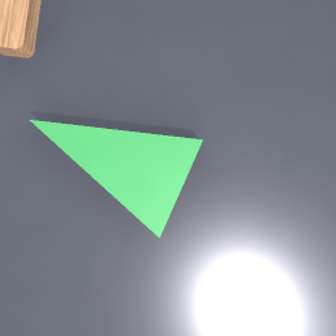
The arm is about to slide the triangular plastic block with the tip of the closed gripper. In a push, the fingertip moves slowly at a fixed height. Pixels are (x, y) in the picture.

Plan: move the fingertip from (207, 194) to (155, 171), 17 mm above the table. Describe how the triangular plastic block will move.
It slides along with almost no turn.
